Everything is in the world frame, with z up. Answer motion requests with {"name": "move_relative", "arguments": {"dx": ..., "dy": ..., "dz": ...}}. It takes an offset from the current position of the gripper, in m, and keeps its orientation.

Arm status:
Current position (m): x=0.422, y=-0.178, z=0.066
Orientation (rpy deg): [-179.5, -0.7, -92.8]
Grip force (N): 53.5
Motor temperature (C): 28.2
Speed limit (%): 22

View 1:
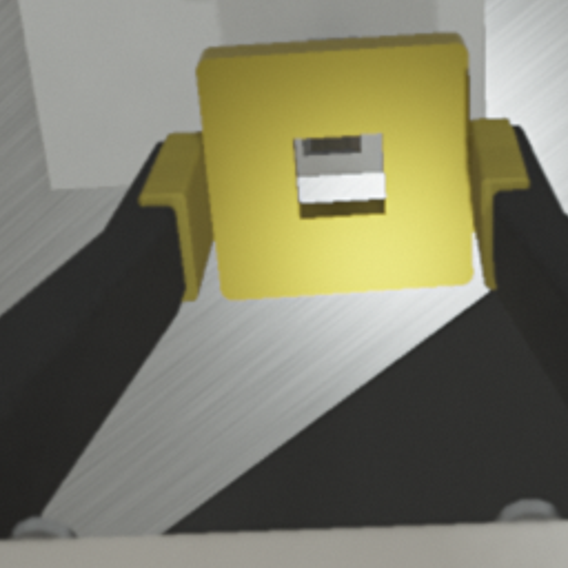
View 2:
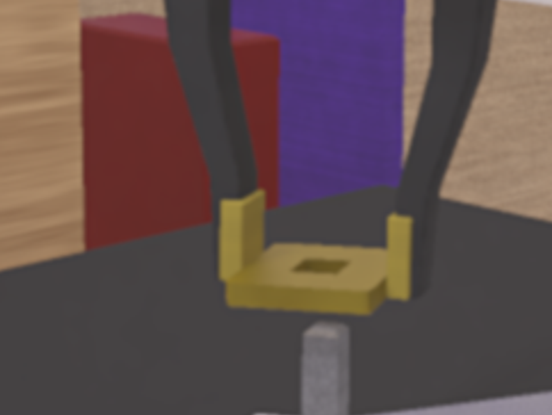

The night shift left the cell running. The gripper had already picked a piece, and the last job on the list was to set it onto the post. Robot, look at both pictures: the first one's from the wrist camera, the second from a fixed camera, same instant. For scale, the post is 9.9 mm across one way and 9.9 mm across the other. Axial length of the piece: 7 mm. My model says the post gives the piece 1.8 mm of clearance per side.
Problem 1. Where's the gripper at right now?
x=0.422, y=-0.178, z=0.066
